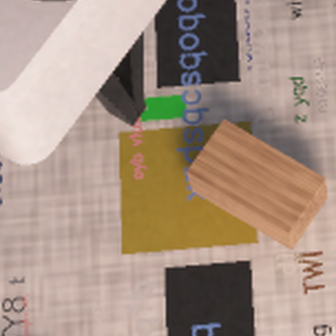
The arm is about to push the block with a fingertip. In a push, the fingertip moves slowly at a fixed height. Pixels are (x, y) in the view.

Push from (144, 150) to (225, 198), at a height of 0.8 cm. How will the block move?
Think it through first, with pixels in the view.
In the view, it goes mostly right.
The center of mass is at (258, 184).
The push's line passes below the center of mass.
Pushing right, below the center of mass, turns it counterclockwise.
Answer: It slides, and turns counterclockwise by about 10° (seen from above).
